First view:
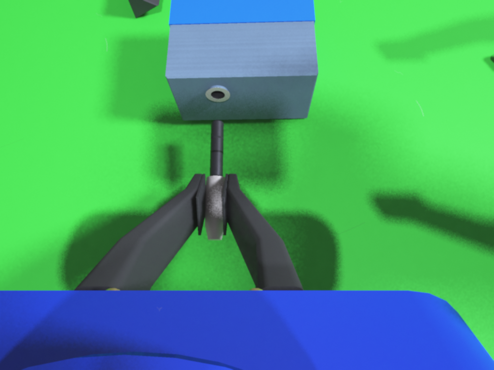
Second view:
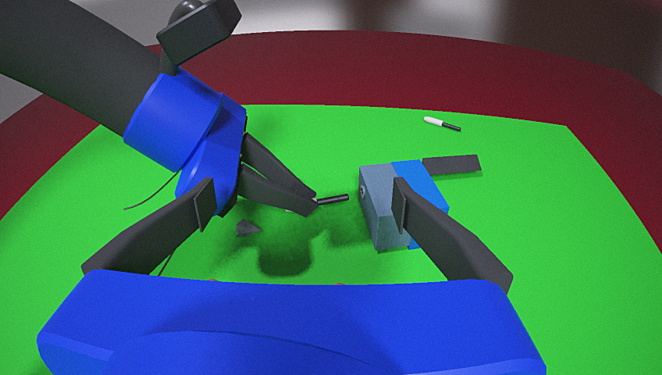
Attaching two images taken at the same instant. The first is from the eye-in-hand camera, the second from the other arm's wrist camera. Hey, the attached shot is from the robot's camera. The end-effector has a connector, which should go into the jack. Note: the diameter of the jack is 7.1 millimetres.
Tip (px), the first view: x=217, y=121
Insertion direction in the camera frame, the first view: [0.00, -0.94, 0.34]
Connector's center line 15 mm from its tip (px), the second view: x=332, y=199
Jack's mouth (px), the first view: x=217, y=94
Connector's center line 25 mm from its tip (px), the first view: x=216, y=168
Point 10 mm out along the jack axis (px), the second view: x=351, y=192
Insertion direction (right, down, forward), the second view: [0.99, -0.11, 0.10]
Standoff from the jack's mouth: 12.5 mm
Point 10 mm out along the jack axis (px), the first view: x=217, y=111
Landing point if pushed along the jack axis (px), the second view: x=361, y=195
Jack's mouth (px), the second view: x=362, y=191
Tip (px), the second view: x=348, y=196
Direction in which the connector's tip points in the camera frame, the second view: [0.98, -0.18, 0.04]

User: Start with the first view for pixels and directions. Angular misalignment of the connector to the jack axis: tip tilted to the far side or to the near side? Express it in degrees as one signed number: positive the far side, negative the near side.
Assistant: -5

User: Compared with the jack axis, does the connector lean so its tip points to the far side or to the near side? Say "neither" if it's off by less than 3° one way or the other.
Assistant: Near side
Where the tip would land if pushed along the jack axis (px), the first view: x=218, y=100

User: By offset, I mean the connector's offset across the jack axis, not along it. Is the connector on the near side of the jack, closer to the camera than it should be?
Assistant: No

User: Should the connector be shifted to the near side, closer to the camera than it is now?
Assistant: Yes
